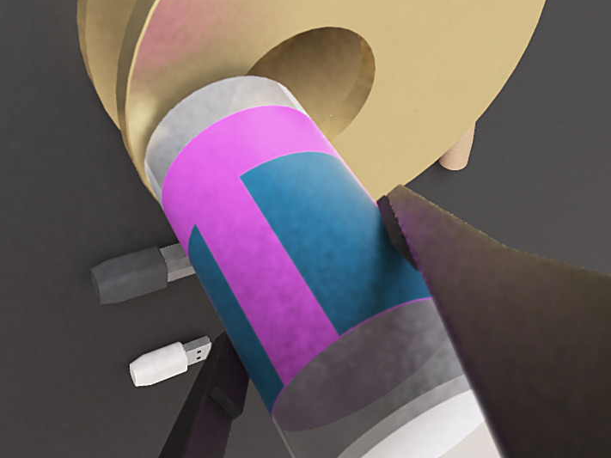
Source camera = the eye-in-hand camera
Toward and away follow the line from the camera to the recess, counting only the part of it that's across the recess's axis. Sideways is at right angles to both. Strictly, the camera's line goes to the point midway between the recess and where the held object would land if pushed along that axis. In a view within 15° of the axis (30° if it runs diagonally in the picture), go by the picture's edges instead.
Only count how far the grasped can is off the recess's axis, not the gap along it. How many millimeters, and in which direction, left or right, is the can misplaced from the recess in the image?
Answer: 22 mm, left
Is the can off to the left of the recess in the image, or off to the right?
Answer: It's off to the left.
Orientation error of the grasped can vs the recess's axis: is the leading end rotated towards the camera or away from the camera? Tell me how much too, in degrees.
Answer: 0.0 degrees
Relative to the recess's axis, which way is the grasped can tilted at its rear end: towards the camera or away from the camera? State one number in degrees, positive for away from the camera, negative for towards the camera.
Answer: 0.0
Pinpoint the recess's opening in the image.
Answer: (304, 99)
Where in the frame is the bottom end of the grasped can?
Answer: (222, 140)
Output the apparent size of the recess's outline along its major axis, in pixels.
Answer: 167 px
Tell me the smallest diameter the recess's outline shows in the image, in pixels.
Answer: 108 px
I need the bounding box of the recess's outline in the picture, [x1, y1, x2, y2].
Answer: [229, 27, 375, 162]
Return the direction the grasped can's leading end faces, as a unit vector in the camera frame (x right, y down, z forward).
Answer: [-0.48, -0.70, 0.54]
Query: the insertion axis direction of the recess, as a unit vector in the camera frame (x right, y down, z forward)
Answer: [-0.48, -0.70, 0.54]
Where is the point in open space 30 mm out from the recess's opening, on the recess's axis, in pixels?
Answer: (367, 179)
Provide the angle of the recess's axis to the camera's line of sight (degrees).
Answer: 49.8 degrees
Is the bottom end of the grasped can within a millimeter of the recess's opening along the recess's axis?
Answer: Yes
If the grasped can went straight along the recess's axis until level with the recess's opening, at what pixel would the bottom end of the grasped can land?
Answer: (221, 139)
